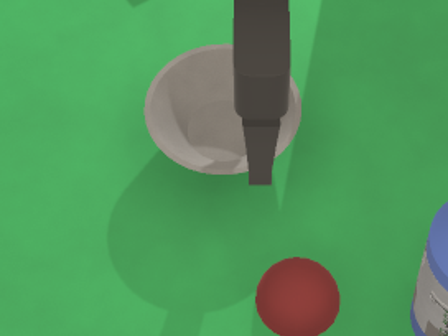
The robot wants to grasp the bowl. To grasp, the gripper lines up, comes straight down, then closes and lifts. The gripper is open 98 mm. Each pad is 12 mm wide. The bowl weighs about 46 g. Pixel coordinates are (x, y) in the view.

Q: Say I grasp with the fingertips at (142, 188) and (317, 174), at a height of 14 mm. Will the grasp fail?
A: Yes.
